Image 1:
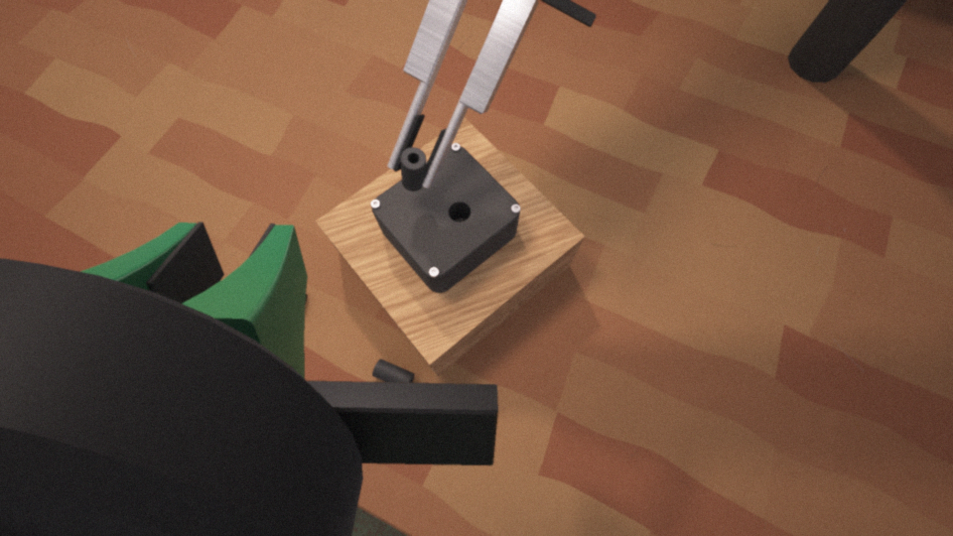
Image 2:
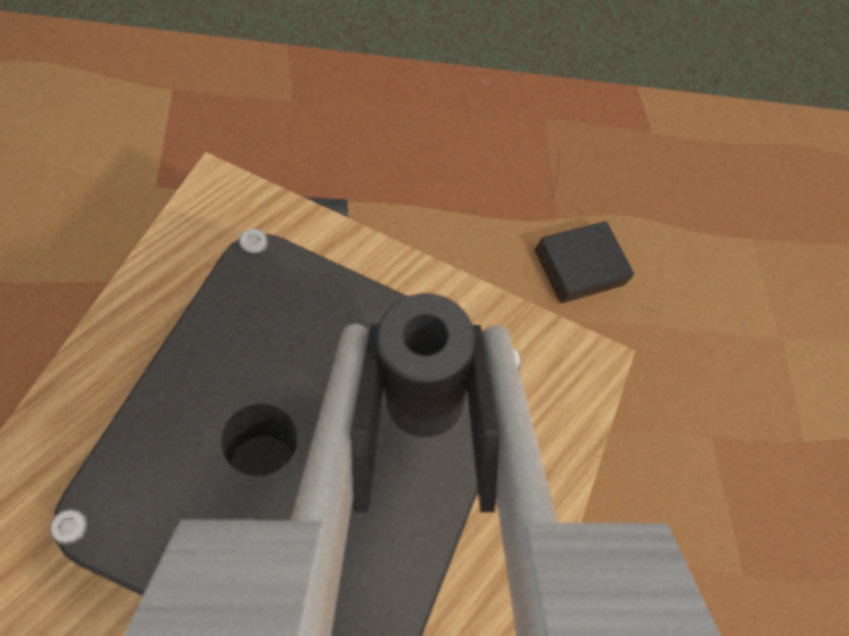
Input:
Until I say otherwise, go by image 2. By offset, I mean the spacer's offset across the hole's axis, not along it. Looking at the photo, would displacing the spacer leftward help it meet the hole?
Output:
Yes

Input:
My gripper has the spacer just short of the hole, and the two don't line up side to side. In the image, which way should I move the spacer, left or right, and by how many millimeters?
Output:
Left, 31.8 mm

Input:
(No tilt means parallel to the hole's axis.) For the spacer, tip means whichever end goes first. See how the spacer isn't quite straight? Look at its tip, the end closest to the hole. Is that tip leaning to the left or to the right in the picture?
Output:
Right

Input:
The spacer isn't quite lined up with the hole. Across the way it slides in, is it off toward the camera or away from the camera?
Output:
away
